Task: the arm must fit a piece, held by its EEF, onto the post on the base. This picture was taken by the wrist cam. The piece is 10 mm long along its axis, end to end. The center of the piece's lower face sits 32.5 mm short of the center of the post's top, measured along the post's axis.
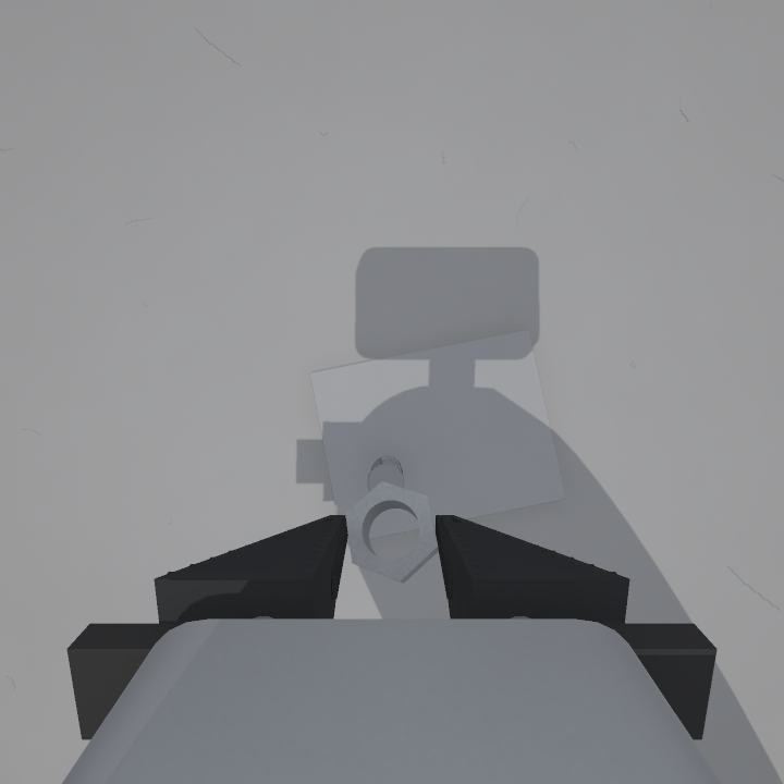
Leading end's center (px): (395, 535)
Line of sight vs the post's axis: 7 deg
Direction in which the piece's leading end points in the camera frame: [0.12, 0.40, 0.91]
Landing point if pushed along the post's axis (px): (394, 510)

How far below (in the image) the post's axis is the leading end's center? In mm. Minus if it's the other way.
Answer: +8.7

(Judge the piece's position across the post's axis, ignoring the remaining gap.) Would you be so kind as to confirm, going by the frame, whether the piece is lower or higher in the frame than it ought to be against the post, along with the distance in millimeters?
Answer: Lower, 8.7 mm

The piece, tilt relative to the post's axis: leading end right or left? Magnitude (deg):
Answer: 7 deg right

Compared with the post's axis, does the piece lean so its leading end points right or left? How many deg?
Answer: 7 deg right

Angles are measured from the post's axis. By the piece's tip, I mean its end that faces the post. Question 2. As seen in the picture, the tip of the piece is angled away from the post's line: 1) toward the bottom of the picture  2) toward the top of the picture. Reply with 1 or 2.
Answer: 1

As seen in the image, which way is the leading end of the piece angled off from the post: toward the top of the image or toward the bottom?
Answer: bottom

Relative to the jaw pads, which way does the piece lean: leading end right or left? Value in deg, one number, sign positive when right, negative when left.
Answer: +7
